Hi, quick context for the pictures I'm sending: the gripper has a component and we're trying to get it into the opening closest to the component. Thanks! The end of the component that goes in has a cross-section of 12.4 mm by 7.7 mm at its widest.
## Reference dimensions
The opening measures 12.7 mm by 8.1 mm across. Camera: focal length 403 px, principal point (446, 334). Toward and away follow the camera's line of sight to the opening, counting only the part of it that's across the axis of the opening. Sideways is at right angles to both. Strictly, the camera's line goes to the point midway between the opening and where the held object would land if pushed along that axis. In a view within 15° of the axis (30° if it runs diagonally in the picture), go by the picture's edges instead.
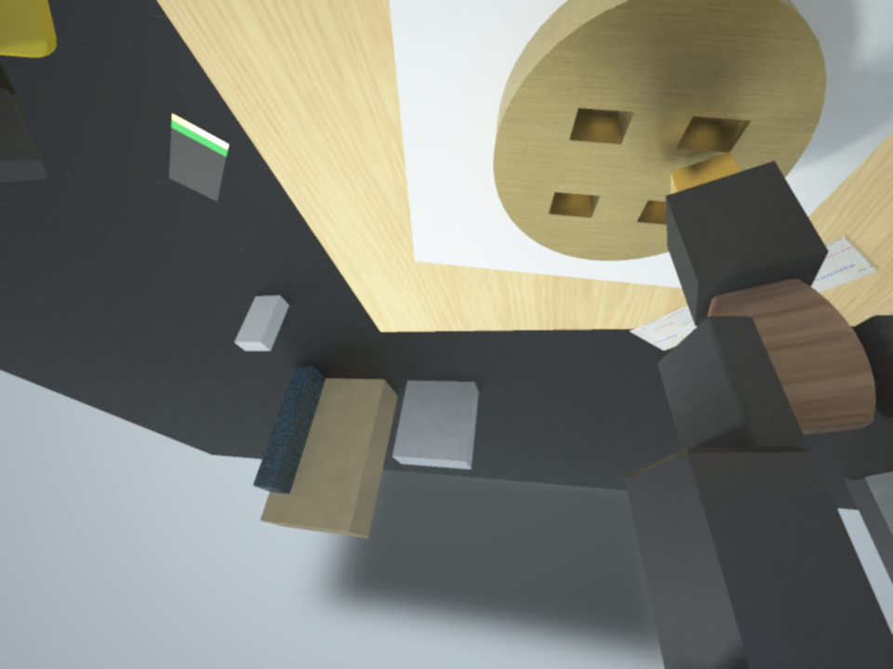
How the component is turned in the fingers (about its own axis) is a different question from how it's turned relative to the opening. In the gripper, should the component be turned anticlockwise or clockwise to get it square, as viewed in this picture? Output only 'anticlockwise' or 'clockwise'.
clockwise
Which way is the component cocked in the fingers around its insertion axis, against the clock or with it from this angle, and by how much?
Against the clock, 27°
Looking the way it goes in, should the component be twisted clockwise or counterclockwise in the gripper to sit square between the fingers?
It should be twisted clockwise in the gripper.
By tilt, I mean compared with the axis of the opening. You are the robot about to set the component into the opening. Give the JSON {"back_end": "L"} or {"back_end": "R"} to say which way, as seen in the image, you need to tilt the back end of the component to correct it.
{"back_end": "L"}
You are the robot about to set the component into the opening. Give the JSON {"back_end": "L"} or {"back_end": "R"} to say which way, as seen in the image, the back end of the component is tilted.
{"back_end": "R"}
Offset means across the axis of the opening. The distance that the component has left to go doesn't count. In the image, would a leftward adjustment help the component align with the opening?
No
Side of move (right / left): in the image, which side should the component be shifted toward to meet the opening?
Right
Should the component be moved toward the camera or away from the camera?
toward the camera
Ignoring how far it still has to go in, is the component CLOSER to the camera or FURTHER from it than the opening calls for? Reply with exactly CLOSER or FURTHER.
FURTHER
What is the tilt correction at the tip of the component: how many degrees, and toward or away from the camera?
7° away from the camera
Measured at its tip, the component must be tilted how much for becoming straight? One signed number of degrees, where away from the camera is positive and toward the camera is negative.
+7°
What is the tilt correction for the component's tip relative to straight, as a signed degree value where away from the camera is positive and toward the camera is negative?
+7°
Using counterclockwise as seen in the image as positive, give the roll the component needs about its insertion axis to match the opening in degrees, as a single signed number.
-27
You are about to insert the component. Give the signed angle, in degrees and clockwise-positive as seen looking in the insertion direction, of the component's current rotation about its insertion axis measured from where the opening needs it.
-27°
